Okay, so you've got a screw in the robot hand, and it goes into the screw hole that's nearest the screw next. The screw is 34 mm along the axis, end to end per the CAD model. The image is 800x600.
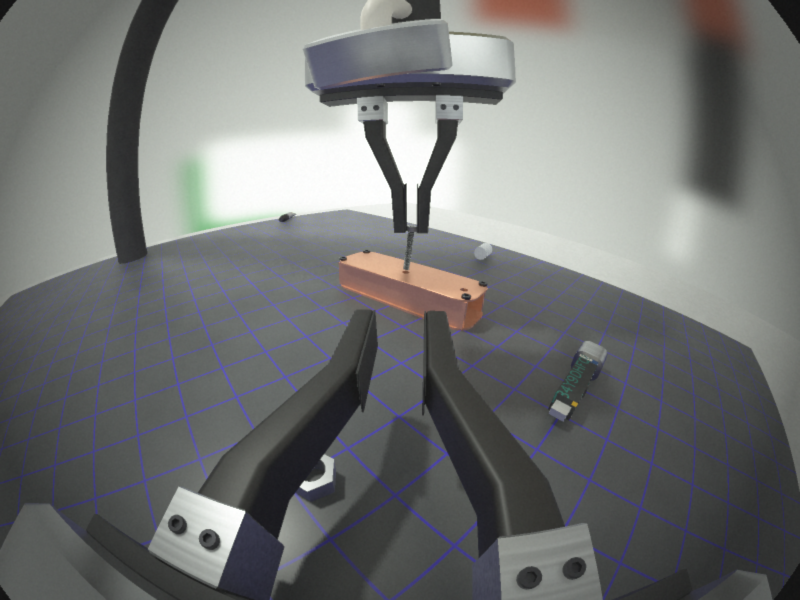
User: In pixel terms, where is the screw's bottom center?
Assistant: (406, 269)
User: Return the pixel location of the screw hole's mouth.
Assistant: (405, 272)
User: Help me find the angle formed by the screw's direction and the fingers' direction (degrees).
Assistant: 7
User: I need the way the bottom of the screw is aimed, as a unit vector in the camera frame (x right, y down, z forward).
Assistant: [-0.11, 0.89, 0.44]
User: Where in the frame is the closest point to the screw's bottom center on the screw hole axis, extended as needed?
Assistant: (405, 270)
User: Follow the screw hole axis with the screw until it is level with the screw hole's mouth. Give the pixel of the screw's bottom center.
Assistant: (405, 271)
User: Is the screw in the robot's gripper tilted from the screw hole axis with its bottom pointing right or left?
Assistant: Left
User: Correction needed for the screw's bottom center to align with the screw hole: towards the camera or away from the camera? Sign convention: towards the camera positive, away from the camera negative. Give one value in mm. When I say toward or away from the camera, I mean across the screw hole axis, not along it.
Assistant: 2
